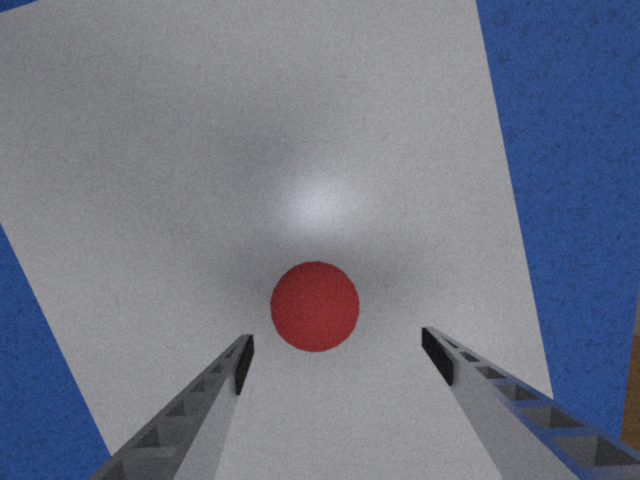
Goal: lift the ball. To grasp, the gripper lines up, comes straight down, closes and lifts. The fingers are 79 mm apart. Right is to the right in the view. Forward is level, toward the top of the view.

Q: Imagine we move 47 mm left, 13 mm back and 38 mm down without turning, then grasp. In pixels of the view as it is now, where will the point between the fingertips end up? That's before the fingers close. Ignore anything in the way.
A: (252, 332)

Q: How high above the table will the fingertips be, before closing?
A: 34 mm

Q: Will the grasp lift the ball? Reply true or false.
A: false

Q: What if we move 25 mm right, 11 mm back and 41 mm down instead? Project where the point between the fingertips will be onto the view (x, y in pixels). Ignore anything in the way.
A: (373, 324)

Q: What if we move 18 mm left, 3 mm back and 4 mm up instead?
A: (299, 350)

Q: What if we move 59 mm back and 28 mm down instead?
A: (333, 411)

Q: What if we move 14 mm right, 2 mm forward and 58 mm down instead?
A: (353, 295)

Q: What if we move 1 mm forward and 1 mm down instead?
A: (337, 338)

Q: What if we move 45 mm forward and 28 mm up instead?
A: (344, 259)

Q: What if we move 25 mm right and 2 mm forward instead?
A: (390, 334)
